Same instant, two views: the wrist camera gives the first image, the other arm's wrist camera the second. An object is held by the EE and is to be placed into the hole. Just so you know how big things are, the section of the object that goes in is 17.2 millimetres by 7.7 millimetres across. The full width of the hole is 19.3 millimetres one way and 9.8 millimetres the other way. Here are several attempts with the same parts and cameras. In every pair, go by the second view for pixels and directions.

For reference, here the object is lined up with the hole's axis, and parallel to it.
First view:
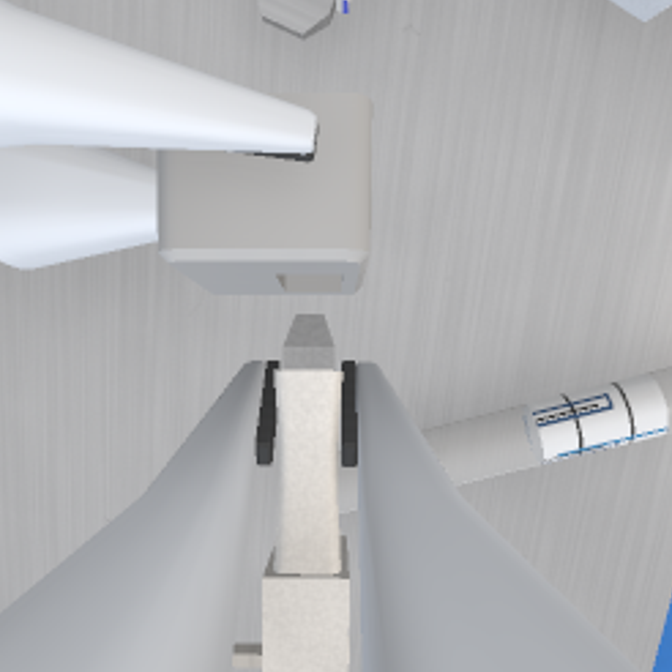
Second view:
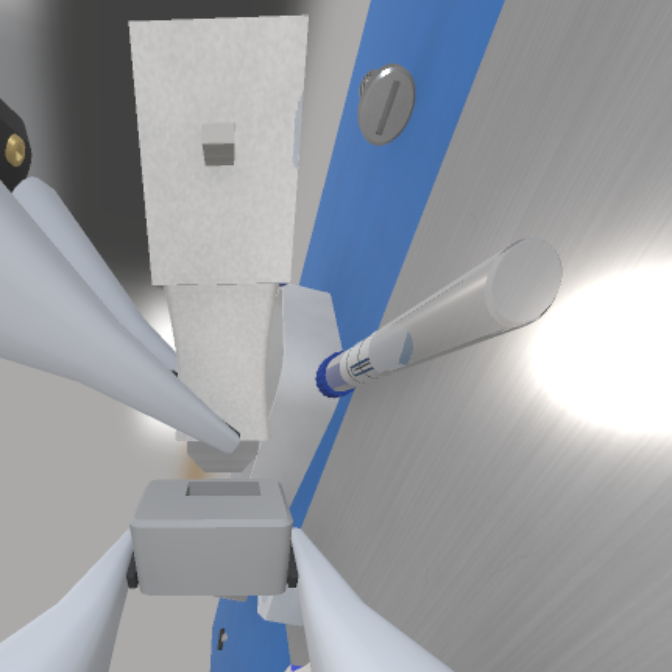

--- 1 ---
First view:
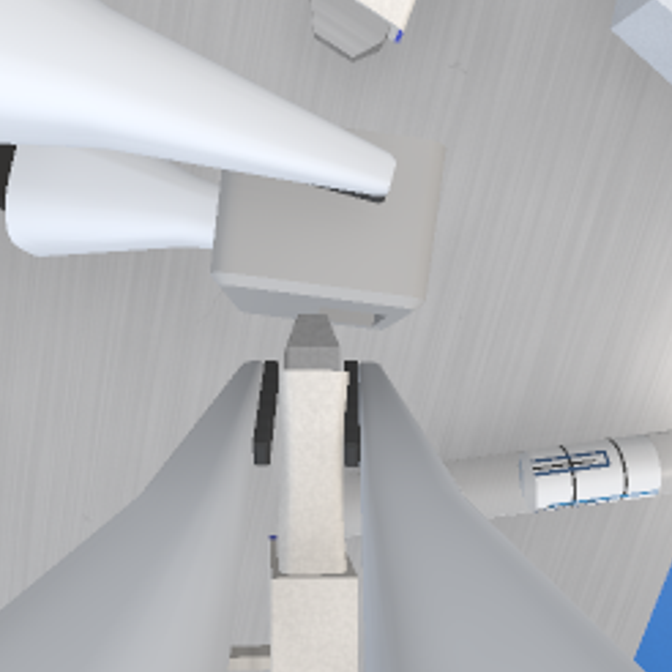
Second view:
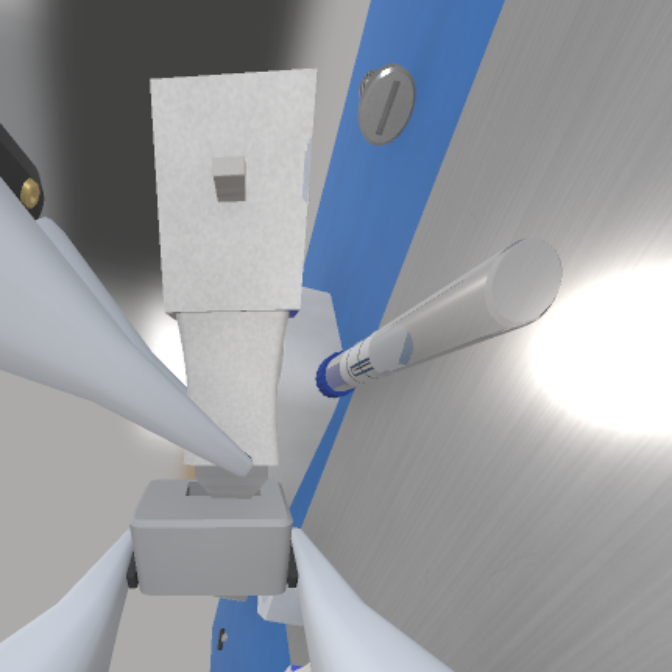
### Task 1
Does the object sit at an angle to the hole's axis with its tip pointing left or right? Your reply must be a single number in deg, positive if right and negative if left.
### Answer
0
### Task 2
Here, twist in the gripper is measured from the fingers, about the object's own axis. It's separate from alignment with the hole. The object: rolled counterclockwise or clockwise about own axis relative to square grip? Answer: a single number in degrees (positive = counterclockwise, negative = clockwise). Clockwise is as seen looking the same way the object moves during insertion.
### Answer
-6
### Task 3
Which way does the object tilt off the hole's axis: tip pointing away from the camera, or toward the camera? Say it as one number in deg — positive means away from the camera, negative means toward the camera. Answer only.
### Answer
-7
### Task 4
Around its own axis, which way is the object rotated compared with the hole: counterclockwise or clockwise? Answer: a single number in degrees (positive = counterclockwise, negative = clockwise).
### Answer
-3

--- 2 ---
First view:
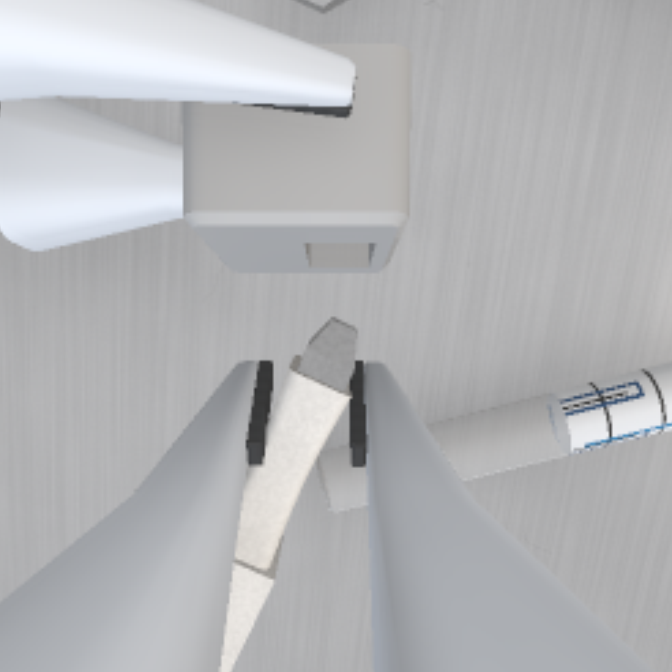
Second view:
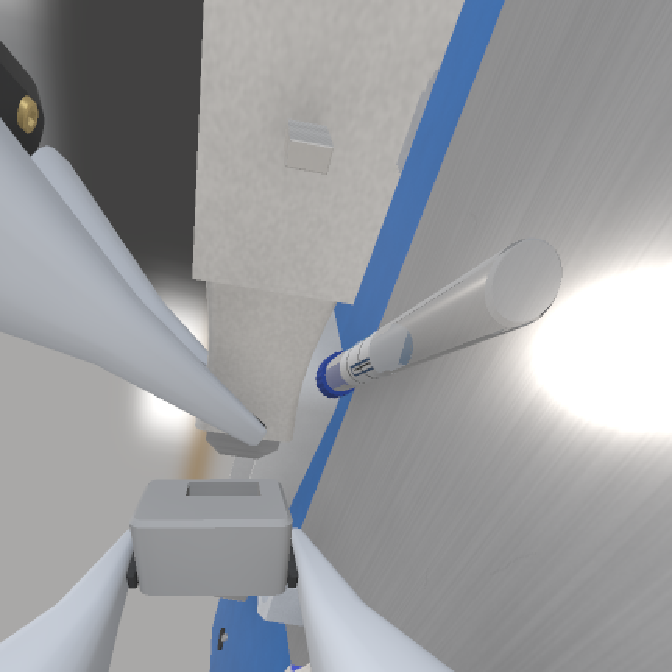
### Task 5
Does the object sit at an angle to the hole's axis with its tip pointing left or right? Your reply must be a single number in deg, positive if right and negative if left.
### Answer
-8
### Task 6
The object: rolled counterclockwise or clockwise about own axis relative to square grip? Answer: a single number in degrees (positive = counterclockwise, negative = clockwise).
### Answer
0
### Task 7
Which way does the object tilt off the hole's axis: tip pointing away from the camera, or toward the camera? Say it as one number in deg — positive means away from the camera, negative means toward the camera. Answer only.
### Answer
+25
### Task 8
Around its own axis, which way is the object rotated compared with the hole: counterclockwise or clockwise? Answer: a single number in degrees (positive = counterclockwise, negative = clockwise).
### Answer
-2

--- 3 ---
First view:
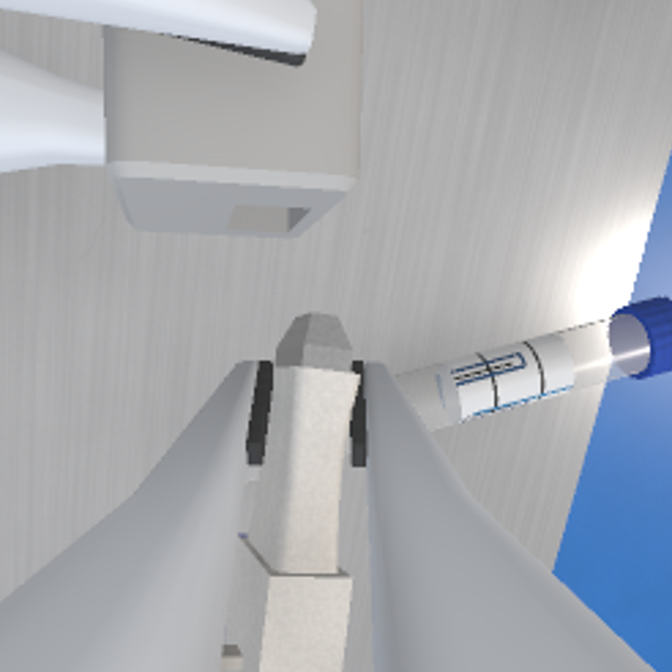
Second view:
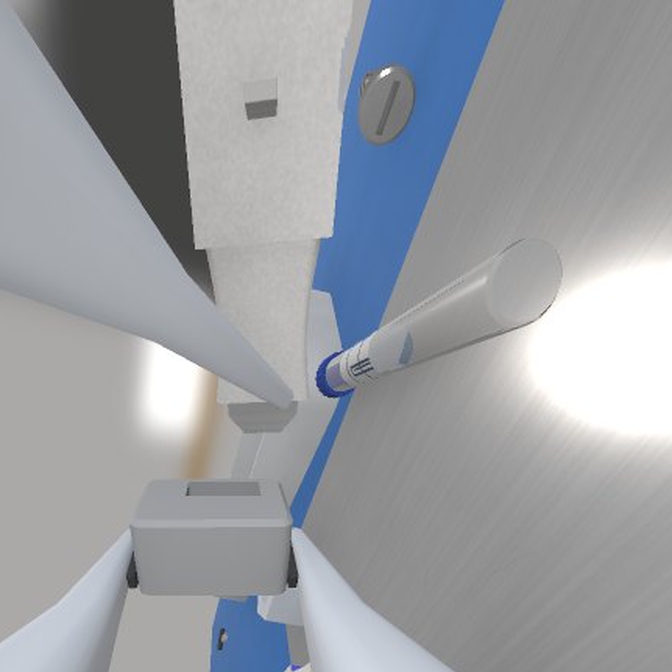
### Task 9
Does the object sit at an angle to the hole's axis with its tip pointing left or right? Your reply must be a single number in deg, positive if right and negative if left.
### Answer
+3
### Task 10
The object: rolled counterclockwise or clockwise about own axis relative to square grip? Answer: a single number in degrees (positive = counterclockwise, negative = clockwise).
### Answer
-19
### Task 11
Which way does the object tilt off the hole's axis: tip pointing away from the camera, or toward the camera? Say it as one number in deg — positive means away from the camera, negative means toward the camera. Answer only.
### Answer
+6
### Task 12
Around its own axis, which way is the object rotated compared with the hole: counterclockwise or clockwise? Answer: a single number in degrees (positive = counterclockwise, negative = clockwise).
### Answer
-5

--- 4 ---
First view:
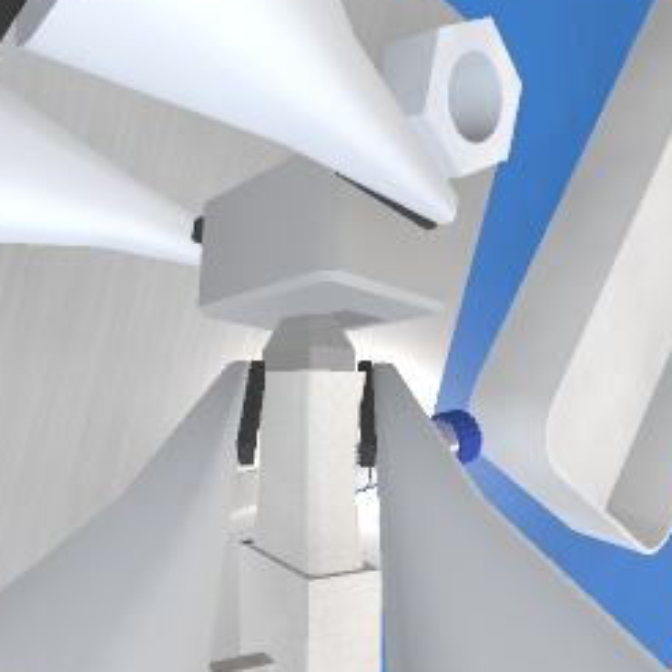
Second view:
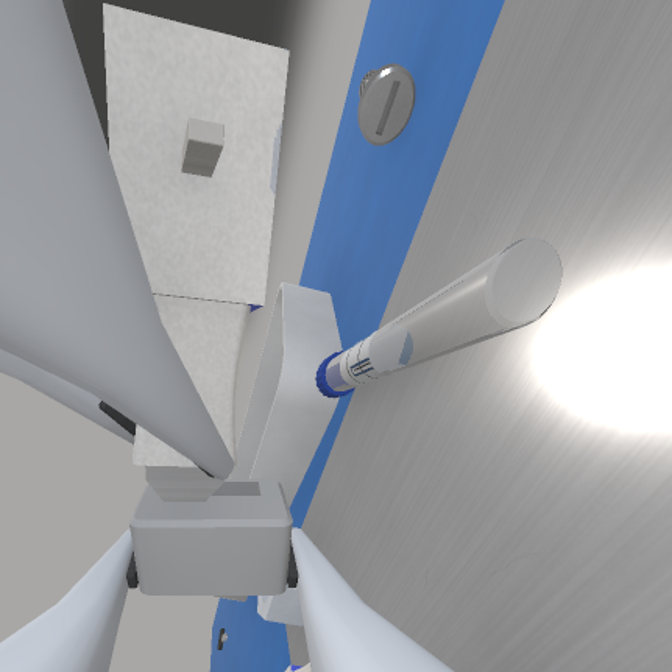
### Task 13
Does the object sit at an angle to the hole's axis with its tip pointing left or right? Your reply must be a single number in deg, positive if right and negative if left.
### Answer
-5
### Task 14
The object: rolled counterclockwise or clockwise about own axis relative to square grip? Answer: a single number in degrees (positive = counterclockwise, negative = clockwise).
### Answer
-30
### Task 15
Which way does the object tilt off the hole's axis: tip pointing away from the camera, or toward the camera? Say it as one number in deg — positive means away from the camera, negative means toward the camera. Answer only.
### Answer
-7
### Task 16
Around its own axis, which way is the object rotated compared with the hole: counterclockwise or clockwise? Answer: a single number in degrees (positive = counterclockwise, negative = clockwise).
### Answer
+12

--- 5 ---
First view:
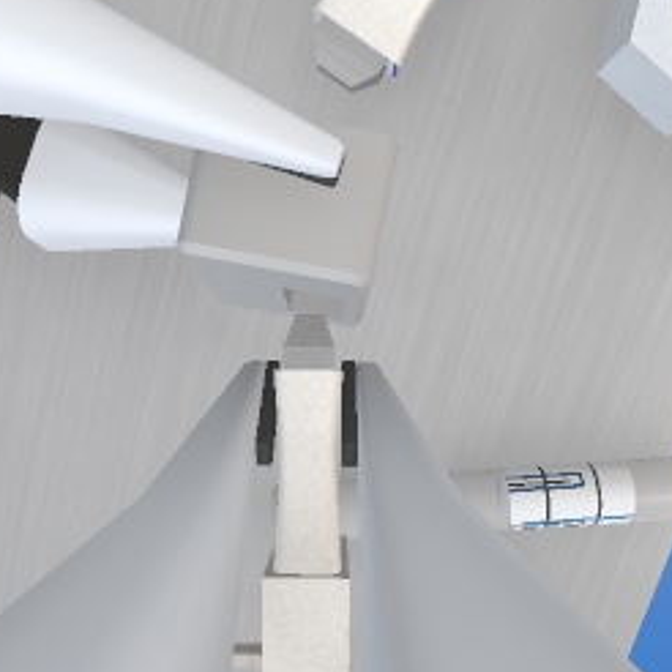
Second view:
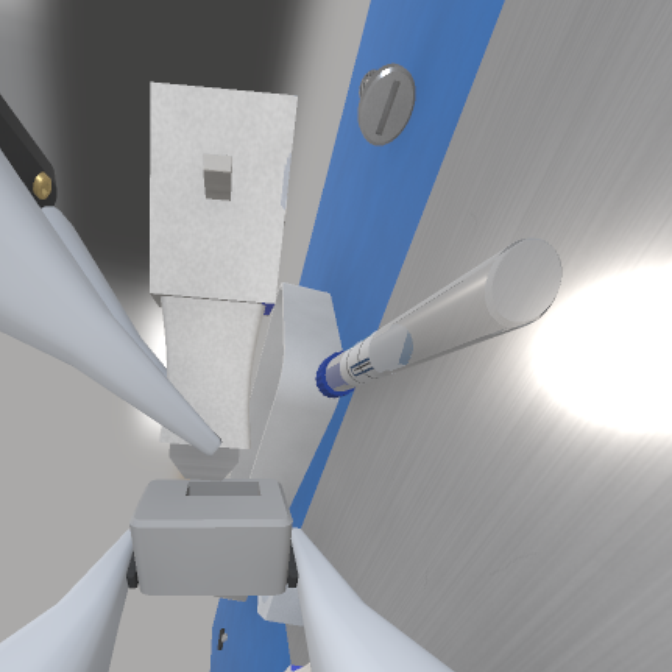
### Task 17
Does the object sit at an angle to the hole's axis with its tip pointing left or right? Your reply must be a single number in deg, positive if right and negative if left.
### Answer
-5
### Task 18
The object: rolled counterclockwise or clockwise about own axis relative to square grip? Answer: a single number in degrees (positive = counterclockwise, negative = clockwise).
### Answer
0
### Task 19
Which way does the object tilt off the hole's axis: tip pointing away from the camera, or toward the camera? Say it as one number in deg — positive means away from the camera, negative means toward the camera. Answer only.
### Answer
-10
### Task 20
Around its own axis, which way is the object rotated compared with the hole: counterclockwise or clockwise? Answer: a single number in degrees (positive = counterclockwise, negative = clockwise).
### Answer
0
